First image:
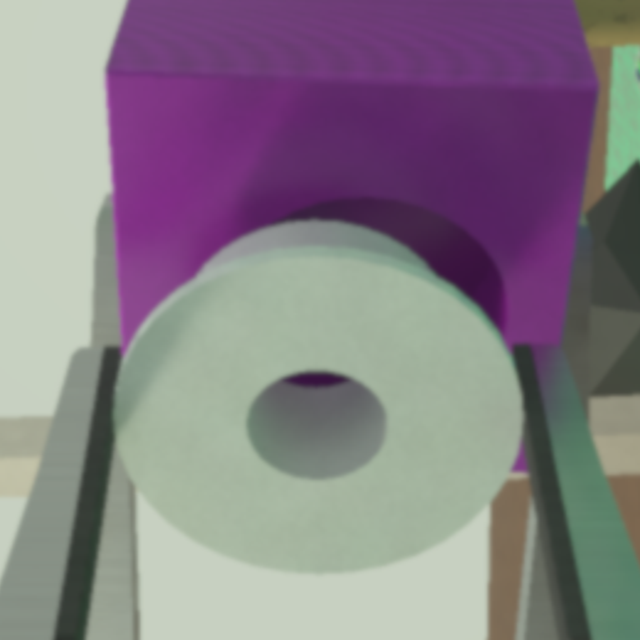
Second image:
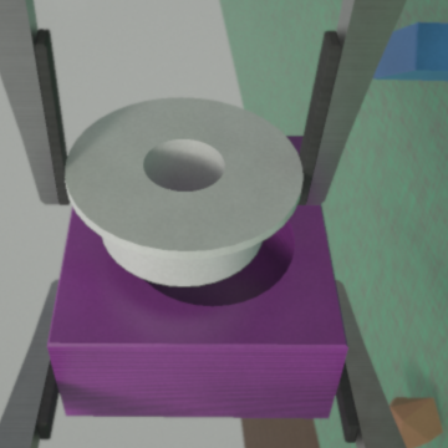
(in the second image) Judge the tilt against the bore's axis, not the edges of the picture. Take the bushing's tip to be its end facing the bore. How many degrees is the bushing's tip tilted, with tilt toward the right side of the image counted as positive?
-2°

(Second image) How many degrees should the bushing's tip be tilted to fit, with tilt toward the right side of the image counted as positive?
2°

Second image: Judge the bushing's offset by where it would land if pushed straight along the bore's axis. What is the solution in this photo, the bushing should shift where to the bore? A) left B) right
B

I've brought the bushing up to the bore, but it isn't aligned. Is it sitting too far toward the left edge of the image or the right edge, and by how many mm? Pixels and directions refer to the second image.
The left edge, 6.1 mm

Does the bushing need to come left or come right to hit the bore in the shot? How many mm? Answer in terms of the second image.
Right, 6.1 mm

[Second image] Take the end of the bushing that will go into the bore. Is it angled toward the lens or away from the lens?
Toward the lens
